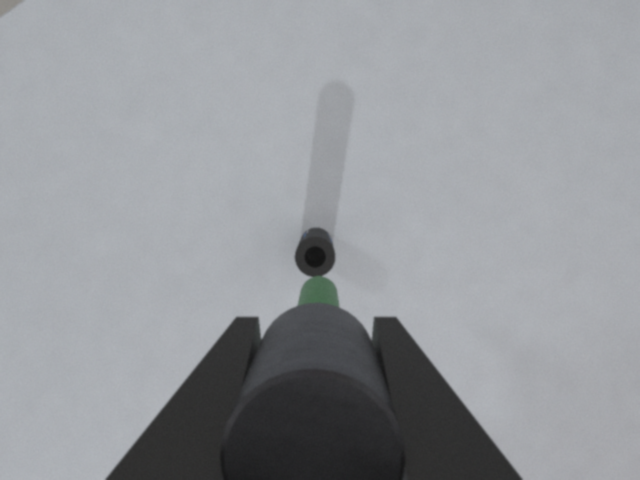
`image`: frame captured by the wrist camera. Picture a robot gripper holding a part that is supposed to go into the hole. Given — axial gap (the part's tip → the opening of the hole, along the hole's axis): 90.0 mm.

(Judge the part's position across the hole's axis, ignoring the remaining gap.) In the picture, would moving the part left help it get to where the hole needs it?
Yes
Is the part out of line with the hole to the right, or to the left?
right
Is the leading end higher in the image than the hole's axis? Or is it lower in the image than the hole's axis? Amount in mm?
2.8 mm higher
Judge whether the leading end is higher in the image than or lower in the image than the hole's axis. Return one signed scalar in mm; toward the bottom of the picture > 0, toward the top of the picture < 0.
-2.8
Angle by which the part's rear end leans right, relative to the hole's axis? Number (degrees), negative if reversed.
0
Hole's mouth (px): (315, 257)
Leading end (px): (318, 294)
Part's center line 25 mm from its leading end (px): (317, 322)
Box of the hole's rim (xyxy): [304, 246, 326, 267]
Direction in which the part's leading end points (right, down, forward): [0.01, -0.10, 1.00]
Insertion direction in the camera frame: [0.00, -0.09, 1.00]
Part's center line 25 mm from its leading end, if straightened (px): (318, 322)
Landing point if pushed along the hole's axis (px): (319, 250)
